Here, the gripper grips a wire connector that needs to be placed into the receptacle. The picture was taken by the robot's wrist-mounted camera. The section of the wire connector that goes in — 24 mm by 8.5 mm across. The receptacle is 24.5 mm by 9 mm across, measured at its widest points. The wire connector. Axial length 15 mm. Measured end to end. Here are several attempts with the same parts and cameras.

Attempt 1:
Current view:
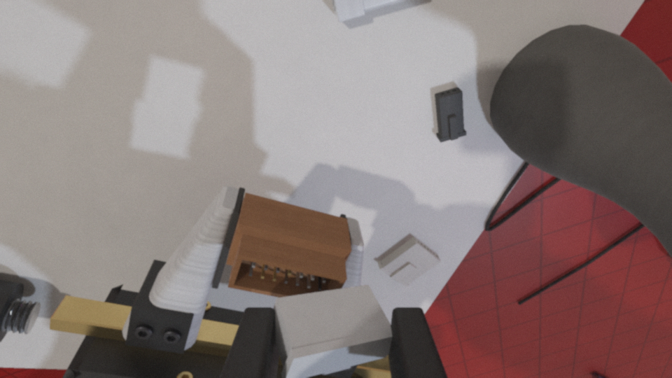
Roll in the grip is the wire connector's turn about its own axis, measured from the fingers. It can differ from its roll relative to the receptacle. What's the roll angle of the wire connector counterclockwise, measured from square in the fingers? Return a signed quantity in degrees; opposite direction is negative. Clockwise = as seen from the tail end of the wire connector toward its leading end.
-17.4
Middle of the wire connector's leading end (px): (320, 301)
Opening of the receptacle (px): (287, 283)
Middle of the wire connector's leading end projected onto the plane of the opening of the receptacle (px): (319, 288)
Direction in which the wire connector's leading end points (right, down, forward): [-0.37, -0.61, 0.70]
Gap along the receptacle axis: 4.2 mm

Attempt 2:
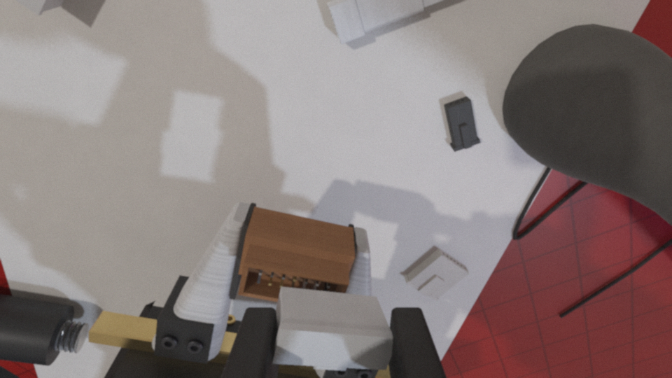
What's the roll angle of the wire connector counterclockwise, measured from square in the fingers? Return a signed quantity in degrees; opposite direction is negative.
-13.9
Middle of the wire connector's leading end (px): (326, 305)
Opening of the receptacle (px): (293, 289)
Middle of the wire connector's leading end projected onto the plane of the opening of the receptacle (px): (326, 289)
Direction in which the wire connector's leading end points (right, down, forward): [-0.16, -0.38, 0.91]
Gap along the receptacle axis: 5.5 mm

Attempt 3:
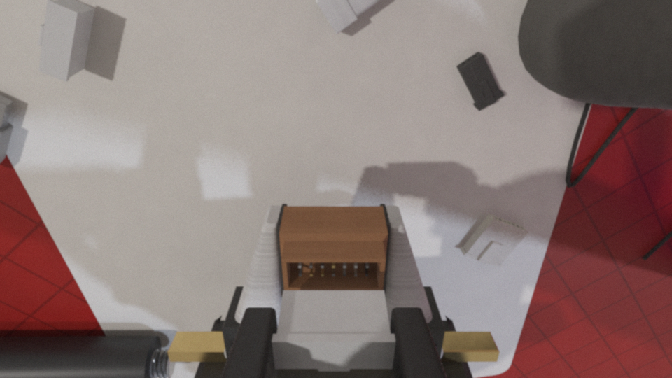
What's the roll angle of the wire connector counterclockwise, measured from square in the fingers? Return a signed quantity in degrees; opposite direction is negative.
0.0
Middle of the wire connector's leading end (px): (333, 302)
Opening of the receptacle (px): (333, 275)
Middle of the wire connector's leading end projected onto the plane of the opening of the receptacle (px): (333, 274)
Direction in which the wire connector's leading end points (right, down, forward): [0.00, -0.52, 0.85]
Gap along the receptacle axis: 9.5 mm

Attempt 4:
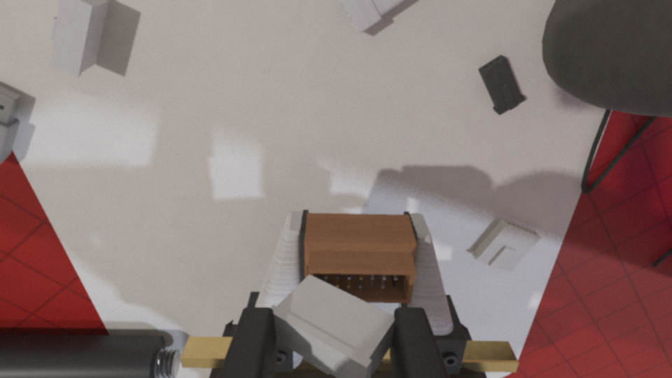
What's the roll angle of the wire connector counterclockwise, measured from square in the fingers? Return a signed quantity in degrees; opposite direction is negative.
-0.3
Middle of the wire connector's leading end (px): (350, 306)
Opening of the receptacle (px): (360, 287)
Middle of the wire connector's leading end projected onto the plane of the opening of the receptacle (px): (349, 285)
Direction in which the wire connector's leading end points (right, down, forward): [0.55, -0.43, 0.71]
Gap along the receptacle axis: 6.7 mm

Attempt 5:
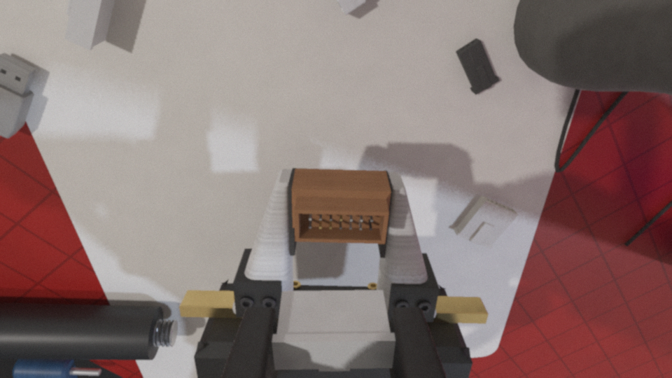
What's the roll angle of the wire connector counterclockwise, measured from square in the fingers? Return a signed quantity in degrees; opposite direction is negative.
-0.4
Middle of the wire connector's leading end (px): (332, 302)
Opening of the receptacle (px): (340, 227)
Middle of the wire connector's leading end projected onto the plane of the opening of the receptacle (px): (332, 239)
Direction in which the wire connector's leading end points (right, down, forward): [-0.02, -0.51, 0.86]
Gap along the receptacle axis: 24.4 mm

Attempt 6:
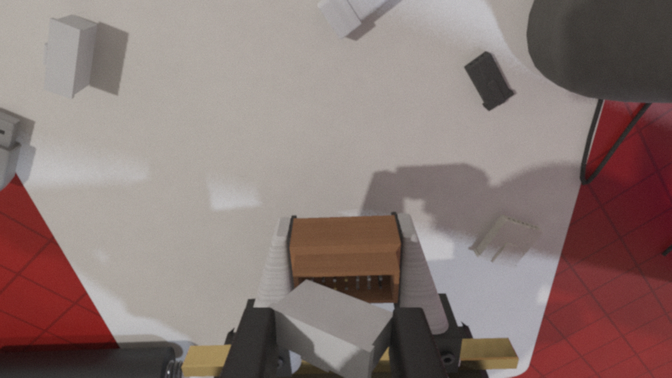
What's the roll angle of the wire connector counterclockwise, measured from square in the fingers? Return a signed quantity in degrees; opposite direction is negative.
-3.7
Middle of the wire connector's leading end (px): (347, 309)
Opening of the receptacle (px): (346, 288)
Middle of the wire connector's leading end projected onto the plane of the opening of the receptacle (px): (346, 289)
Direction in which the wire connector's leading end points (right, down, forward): [0.50, -0.26, 0.82]
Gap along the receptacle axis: 6.8 mm
